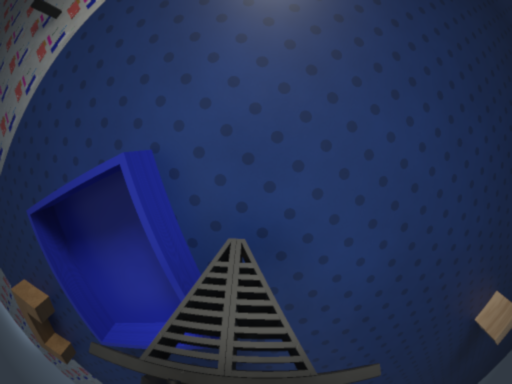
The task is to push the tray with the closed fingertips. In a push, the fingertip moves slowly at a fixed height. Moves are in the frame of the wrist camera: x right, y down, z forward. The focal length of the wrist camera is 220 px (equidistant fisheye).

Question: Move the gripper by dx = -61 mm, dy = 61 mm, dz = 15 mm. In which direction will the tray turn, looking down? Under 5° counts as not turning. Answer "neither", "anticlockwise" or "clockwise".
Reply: clockwise

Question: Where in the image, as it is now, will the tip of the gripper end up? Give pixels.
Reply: [154, 319]

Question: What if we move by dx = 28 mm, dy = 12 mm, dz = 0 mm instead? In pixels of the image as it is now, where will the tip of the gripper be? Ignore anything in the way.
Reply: [291, 269]
